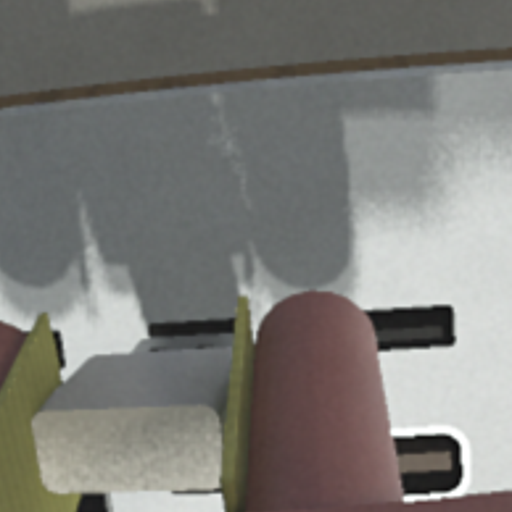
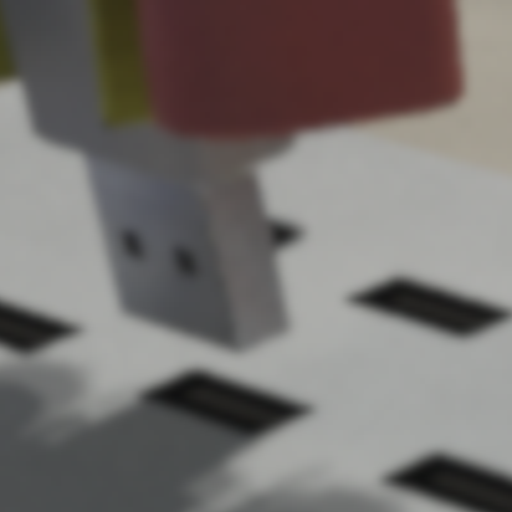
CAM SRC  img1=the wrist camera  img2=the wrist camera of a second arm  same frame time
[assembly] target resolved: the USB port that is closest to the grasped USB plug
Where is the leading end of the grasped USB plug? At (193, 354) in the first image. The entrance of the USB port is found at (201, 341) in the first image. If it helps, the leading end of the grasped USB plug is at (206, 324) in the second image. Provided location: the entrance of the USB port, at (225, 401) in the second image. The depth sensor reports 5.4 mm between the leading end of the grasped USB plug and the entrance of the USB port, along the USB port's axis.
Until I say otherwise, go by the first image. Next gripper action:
It's lined up and straight, so slide it straight in.
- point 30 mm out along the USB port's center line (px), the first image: (139, 431)
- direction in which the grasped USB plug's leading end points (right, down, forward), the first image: [0.08, -0.22, 0.97]
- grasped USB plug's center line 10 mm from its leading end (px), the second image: (172, 175)
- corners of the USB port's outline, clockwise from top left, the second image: (130, 394), (195, 365), (322, 409), (257, 439)
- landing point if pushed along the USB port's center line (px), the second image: (223, 401)
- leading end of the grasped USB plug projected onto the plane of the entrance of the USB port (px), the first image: (202, 341)
